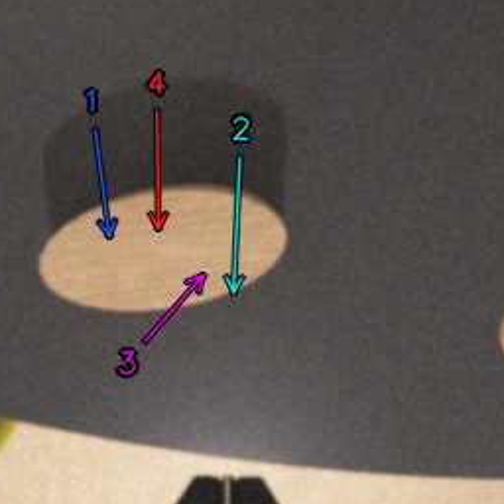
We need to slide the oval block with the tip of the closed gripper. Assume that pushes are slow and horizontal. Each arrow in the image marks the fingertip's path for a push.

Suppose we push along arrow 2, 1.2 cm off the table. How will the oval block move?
It slides, and turns clockwise by about 45° (seen from above).
